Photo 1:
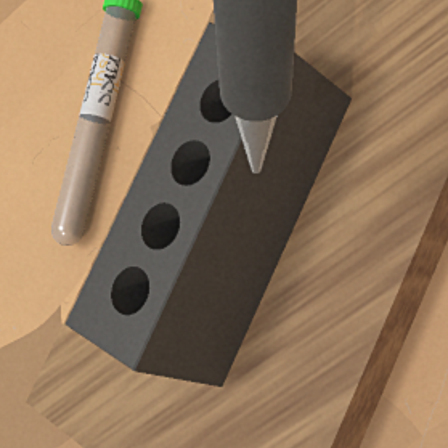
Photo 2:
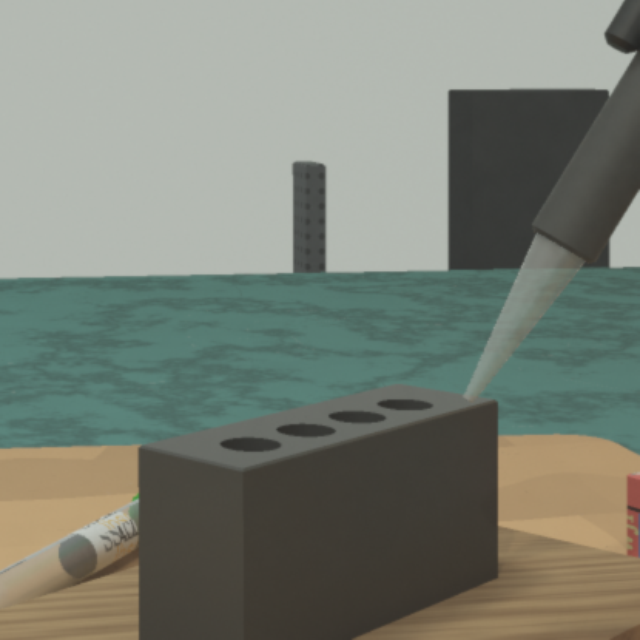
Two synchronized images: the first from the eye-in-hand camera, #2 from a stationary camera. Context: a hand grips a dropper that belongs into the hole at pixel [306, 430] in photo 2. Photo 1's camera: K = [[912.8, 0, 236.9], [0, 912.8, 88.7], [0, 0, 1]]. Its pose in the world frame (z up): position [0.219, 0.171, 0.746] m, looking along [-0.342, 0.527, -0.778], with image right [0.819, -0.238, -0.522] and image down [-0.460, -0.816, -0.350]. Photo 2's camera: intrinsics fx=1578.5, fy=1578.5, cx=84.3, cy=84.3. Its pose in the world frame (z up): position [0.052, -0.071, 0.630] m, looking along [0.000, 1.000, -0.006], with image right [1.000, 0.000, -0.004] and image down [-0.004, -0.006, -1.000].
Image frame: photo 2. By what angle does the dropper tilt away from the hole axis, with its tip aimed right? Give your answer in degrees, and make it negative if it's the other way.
-31
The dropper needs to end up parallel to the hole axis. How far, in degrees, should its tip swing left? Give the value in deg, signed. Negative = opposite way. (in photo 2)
-31
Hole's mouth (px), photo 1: (160, 226)
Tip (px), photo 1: (256, 169)
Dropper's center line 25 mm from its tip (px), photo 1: (256, 122)
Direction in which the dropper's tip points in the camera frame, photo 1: [0.02, 0.50, 0.87]
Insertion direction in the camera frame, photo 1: [0.52, 0.35, 0.78]
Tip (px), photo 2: (468, 400)
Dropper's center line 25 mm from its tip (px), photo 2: (527, 302)
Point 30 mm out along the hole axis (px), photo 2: (305, 294)
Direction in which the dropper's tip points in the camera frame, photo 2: [-0.51, 0.86, 0.05]
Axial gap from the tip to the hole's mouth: 6.9 mm
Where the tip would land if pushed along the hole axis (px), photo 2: (468, 431)
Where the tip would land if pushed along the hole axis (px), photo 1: (269, 176)
